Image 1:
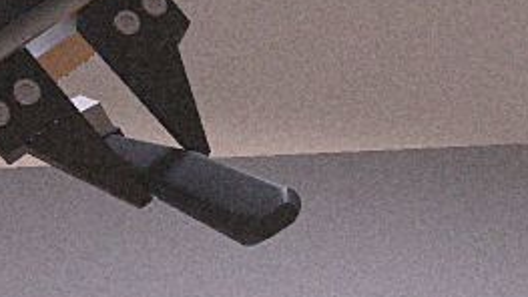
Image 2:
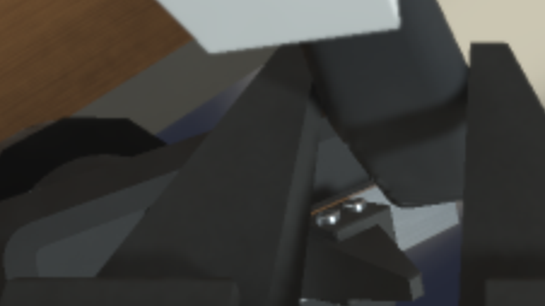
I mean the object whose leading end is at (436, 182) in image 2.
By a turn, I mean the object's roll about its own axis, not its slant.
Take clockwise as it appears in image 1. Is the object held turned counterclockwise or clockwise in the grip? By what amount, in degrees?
8 degrees clockwise
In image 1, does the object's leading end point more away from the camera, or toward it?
toward
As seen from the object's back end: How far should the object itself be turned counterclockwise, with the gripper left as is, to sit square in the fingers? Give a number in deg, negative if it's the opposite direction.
-8
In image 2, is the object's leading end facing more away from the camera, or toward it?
away
